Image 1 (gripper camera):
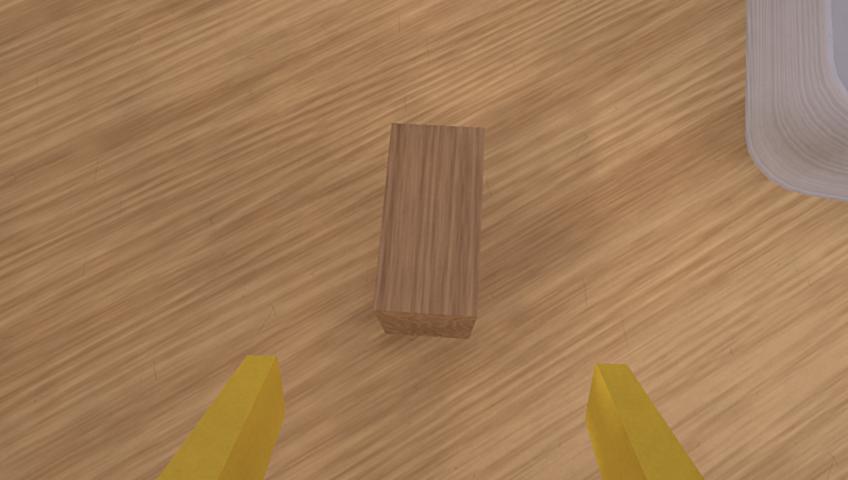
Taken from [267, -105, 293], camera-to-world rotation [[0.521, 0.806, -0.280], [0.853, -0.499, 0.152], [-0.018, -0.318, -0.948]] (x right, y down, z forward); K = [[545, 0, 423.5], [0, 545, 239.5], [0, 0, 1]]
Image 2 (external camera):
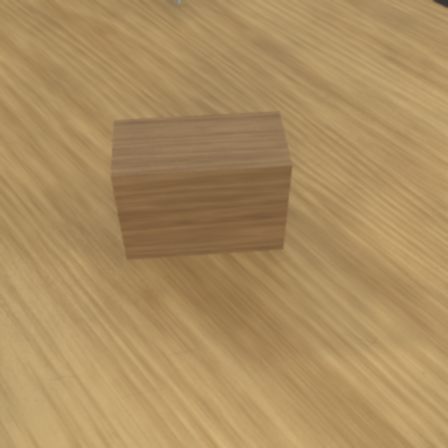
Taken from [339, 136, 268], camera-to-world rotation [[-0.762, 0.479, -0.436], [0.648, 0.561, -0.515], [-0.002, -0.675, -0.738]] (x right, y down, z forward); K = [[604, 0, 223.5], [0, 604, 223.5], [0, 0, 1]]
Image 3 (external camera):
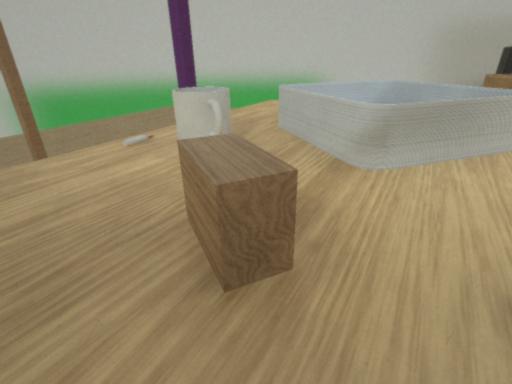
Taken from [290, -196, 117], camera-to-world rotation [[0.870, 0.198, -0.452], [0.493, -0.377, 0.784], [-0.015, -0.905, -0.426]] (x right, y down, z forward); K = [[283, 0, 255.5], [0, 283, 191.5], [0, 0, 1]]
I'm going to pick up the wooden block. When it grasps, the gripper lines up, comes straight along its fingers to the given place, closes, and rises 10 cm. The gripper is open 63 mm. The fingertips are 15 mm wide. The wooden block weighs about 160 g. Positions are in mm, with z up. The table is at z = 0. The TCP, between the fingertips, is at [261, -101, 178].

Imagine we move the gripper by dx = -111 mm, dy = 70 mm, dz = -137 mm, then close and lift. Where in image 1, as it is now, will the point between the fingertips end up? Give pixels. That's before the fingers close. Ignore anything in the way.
[436, 142]

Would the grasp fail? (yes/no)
no
